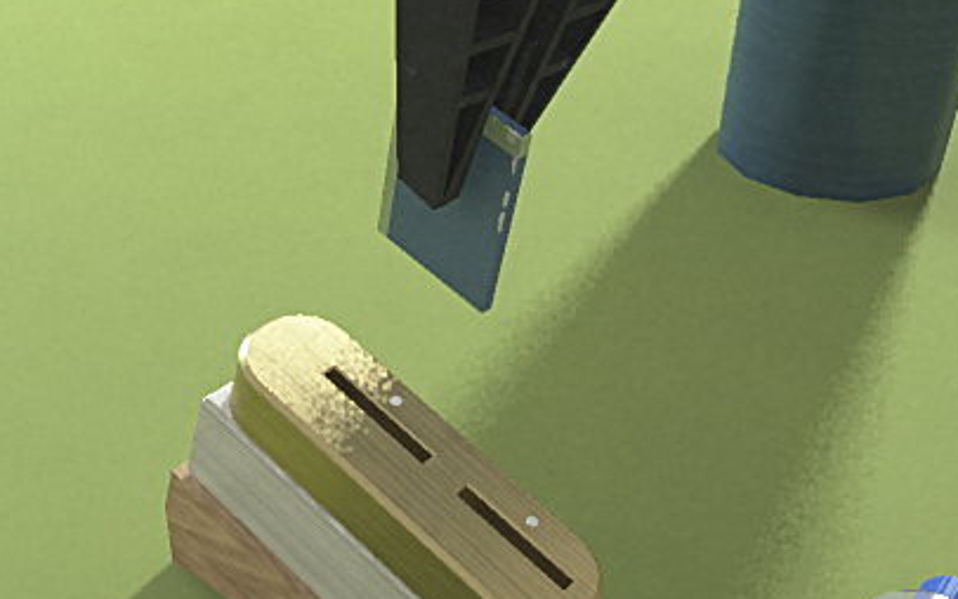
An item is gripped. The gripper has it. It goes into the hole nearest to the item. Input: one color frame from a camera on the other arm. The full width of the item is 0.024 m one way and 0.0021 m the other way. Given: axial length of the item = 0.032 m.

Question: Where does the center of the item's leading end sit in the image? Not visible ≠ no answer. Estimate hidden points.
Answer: [432, 269]
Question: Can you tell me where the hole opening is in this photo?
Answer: [378, 413]
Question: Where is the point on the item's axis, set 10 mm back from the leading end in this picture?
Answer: [442, 218]
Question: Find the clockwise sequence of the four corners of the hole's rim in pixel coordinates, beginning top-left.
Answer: [323, 373], [335, 366], [434, 454], [423, 462]
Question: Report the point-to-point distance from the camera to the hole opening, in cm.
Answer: 24.1 cm
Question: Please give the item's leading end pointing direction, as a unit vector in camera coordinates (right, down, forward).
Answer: [-0.13, 0.66, 0.74]
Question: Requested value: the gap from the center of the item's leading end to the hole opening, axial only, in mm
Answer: 36.0 mm
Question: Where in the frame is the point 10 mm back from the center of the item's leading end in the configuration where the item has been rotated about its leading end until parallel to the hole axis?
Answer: [449, 222]
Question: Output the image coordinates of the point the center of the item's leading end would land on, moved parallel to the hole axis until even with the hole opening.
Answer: [379, 414]
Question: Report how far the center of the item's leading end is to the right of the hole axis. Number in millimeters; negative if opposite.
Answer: 0.3
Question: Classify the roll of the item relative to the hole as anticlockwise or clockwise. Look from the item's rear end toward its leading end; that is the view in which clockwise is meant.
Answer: Clockwise
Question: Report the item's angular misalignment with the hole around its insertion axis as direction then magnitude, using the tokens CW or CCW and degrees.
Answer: CW 5
